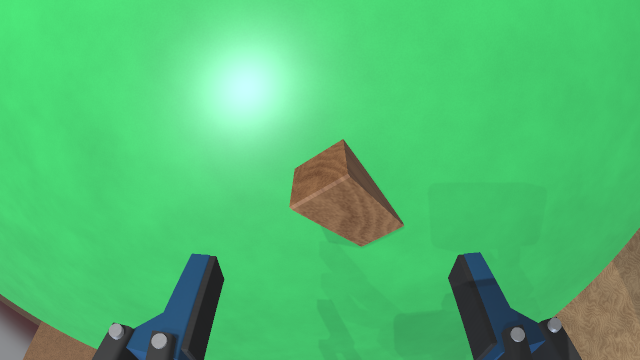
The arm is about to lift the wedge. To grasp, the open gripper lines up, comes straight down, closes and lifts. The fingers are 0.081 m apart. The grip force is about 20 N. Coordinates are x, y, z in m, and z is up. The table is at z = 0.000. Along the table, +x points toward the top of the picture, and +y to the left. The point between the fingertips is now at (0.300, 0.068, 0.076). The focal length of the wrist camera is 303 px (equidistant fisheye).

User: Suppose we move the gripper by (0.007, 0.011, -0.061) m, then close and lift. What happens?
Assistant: It slips out as the fingers close.

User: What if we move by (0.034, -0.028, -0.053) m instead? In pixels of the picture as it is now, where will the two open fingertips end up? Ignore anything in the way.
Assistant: (306, 112) and (485, 119)
